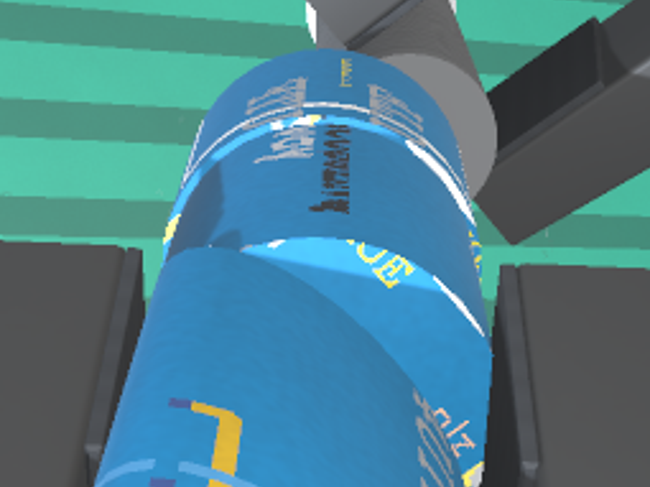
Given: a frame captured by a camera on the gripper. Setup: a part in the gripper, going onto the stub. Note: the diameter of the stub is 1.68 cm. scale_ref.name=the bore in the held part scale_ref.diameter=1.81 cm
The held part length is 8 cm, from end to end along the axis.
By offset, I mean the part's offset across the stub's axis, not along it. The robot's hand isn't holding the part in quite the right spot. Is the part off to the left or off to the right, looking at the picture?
It's off to the left.
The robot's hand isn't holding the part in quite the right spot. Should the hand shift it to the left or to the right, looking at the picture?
It should shift it to the right.
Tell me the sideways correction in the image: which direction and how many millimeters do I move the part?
Right, 7.8 mm
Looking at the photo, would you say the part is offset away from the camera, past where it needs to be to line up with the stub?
No
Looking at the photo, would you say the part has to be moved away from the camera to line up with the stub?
Yes
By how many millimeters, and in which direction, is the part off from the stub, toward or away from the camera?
1.1 mm toward the camera
